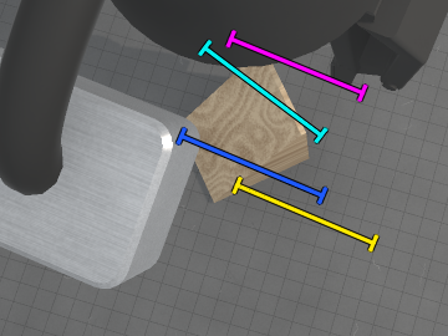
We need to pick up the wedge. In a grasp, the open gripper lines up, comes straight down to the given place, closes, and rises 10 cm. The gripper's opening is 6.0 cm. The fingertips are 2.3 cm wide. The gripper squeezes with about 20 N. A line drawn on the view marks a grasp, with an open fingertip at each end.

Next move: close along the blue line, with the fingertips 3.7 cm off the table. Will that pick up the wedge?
No
